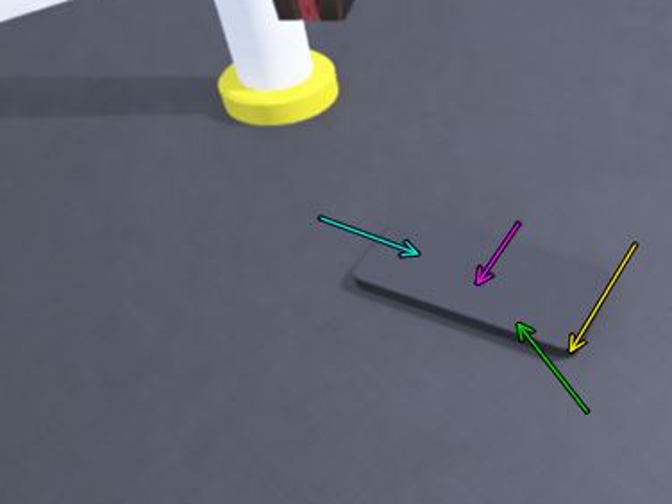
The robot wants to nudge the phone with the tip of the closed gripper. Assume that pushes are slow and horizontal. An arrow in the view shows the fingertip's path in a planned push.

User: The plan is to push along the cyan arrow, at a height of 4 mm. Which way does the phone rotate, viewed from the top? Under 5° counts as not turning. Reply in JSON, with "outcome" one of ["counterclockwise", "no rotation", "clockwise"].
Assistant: {"outcome": "no rotation"}
